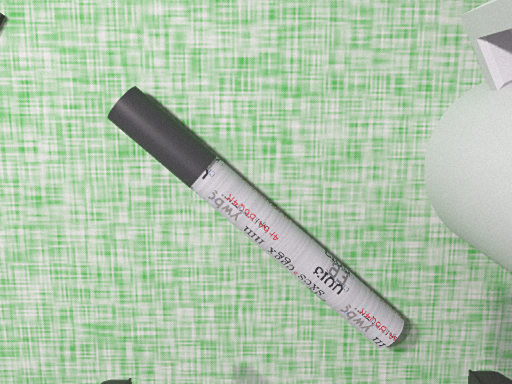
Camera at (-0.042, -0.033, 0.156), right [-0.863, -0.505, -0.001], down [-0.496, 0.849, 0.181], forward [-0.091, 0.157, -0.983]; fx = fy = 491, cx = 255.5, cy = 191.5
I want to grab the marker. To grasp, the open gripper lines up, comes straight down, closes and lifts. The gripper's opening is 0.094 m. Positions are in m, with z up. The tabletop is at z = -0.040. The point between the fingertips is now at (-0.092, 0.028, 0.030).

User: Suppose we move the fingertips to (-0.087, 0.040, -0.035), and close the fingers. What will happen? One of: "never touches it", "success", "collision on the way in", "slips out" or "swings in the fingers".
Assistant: collision on the way in
